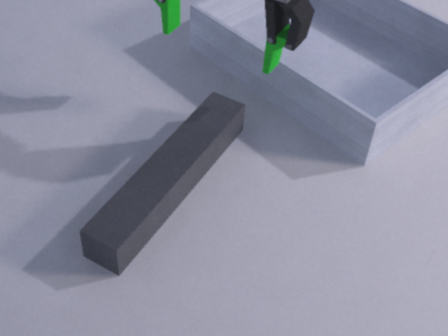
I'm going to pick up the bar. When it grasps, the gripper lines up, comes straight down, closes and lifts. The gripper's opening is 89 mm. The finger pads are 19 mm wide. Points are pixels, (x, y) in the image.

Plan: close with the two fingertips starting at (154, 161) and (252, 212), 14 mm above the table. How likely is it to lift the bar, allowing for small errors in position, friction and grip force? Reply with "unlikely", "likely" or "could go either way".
likely
